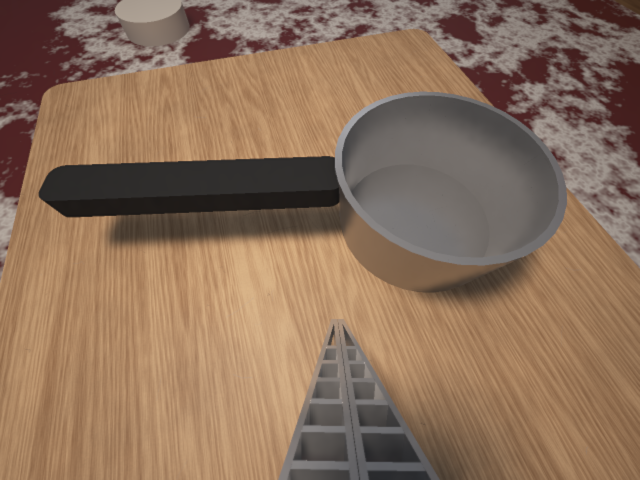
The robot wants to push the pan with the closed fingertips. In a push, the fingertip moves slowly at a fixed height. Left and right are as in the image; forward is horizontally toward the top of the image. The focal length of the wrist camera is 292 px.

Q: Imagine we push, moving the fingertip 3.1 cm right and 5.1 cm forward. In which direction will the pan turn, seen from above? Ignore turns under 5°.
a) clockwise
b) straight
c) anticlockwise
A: b

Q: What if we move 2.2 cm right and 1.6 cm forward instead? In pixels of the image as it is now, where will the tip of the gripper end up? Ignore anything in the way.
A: (377, 292)
